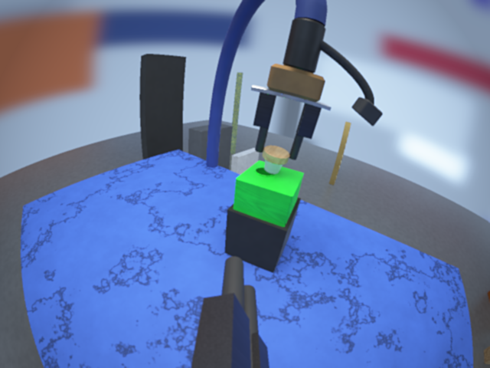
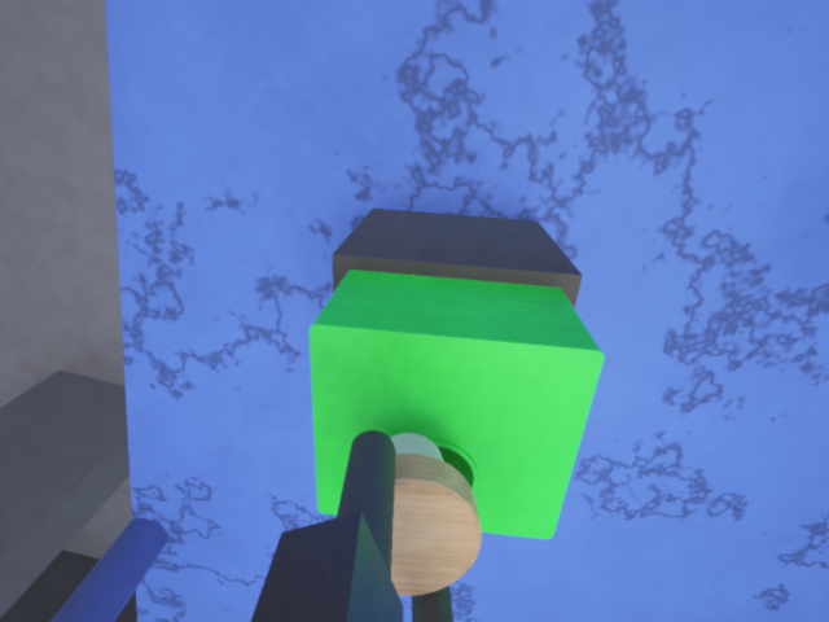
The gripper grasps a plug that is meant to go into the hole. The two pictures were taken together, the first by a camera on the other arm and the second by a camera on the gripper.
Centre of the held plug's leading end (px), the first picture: (271, 169)
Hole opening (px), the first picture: (265, 171)
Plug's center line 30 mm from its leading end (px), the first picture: (276, 154)
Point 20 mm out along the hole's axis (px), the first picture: (266, 160)
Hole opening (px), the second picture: (432, 477)
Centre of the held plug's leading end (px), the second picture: (407, 462)
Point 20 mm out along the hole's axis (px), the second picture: (430, 523)
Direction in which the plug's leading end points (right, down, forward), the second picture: [-0.01, -0.30, 0.95]
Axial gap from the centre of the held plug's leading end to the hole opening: 0.002 m
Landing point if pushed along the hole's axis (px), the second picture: (408, 458)
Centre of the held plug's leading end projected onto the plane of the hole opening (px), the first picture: (271, 170)
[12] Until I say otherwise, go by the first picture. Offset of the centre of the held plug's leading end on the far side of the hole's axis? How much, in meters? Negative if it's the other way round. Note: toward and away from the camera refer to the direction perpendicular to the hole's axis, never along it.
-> 0.007
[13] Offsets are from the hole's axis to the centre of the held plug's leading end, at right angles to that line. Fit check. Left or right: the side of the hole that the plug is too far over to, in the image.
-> Right
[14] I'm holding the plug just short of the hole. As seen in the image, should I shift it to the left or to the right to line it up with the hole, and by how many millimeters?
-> To the left, 11 mm
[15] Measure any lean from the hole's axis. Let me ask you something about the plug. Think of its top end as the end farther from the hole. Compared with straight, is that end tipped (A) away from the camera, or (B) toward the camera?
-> B
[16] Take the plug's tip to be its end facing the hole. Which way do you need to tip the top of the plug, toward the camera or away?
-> away
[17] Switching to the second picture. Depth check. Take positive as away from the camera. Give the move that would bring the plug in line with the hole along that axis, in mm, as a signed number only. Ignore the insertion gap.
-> +8
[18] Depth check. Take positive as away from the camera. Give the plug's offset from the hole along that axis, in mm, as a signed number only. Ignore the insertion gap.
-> -8
